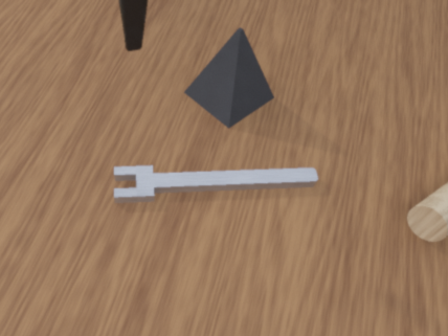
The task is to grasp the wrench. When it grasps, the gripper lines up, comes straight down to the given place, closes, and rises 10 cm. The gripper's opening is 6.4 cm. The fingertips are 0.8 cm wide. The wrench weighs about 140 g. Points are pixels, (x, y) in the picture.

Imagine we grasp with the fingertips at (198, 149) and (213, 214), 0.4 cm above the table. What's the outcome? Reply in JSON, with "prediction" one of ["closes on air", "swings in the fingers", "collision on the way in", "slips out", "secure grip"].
{"prediction": "secure grip"}
